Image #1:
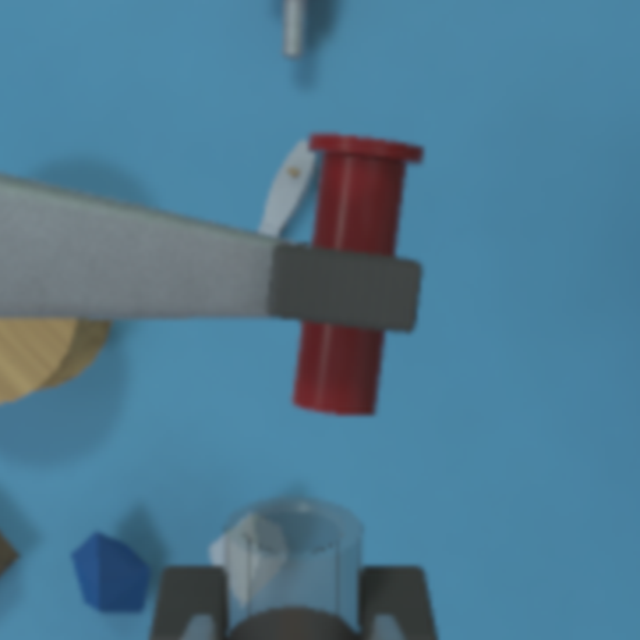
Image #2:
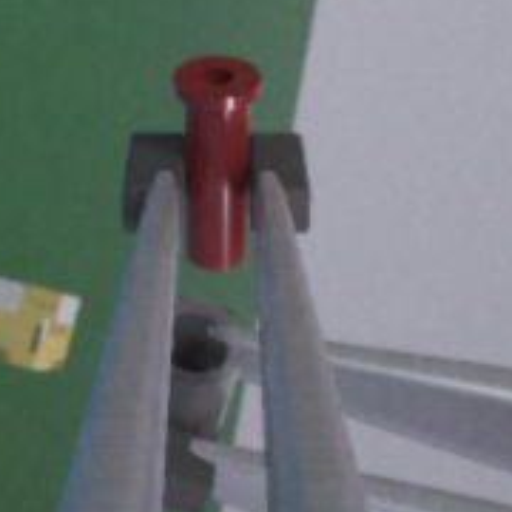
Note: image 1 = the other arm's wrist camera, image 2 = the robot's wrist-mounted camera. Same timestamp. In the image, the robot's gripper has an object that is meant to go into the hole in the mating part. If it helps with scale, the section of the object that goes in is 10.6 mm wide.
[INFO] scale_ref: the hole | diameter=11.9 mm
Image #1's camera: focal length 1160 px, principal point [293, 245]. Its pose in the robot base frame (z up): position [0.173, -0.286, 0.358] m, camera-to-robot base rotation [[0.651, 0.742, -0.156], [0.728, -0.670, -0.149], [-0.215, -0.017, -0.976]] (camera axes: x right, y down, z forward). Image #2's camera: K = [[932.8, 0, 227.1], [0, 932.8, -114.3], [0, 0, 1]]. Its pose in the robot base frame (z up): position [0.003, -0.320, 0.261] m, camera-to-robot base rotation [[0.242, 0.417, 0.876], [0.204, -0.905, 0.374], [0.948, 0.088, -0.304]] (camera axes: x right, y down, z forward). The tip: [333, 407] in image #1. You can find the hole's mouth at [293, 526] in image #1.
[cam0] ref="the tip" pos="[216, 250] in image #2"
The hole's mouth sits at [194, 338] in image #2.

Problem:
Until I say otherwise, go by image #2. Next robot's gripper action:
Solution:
Tilt the object's back end 12 degrees right and 6 degrees closer to the camera, pivoting on its tip. Shift the object 5 mm closer to the camera. Then push it straight in.
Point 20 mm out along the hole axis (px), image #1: [293, 376]
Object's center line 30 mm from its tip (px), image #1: [363, 166]
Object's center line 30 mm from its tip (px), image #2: [217, 93]
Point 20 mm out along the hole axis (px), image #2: [216, 255]
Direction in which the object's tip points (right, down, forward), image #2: [-0.01, 0.96, 0.29]
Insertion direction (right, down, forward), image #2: [-0.20, 0.89, 0.42]
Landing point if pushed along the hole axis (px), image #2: [198, 315]
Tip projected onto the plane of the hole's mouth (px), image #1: [332, 527]
